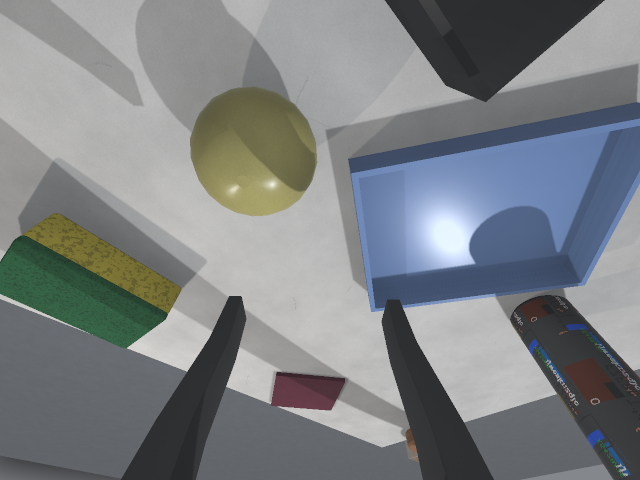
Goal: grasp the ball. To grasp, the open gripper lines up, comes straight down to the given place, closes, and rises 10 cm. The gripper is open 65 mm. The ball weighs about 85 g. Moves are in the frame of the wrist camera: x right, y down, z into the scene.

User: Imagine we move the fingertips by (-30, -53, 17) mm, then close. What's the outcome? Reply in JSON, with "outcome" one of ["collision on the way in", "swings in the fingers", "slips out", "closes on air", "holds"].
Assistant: {"outcome": "slips out"}
